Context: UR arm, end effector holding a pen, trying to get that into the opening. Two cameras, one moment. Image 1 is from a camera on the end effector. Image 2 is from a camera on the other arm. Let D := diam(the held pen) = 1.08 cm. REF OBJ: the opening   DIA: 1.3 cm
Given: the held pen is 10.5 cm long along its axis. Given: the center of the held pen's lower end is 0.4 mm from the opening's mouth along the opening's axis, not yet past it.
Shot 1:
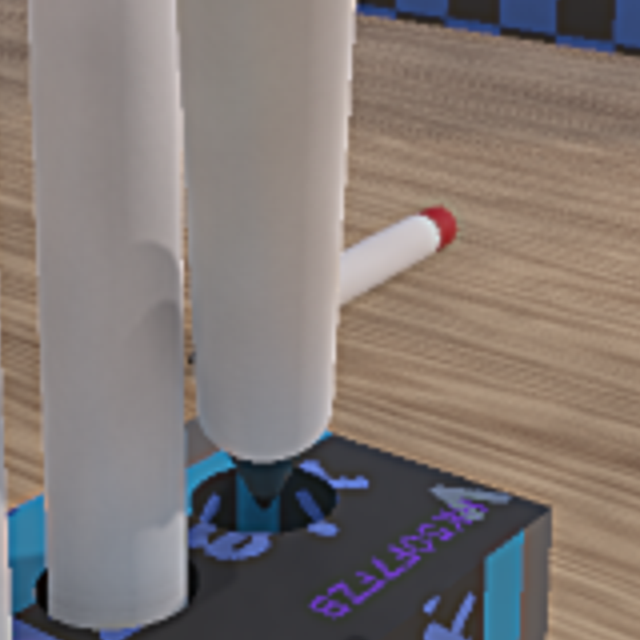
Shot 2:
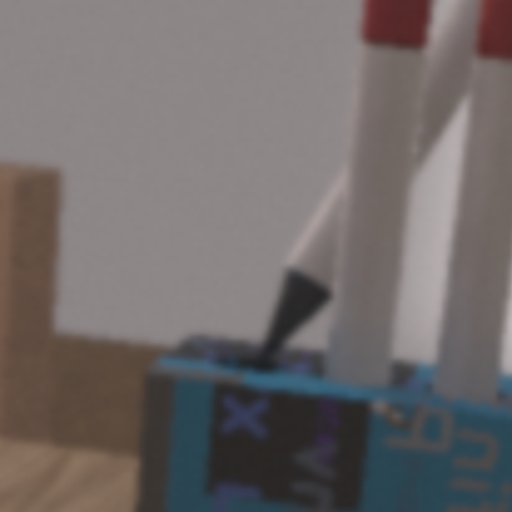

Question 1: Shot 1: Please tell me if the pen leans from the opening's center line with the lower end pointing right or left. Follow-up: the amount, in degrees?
left, 0.1°
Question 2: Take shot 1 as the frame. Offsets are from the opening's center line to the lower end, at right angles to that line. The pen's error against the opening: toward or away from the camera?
Toward
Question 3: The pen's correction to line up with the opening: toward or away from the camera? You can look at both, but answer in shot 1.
Away
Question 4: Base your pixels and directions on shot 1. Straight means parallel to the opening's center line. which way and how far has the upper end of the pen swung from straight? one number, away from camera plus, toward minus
-32.1°
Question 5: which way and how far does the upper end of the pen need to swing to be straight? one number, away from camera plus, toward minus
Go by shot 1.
+32.1°
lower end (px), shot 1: [264, 504]
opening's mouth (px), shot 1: [264, 497]
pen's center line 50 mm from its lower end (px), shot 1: [265, 102]
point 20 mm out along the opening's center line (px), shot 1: [264, 282]
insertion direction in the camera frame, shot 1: [-0.02, 0.97, 0.23]
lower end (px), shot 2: [260, 361]
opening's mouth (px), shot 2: [249, 364]
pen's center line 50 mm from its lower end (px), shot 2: [417, 115]
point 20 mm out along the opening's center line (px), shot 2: [260, 245]
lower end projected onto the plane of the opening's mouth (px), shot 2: [260, 364]
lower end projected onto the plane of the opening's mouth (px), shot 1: [264, 509]
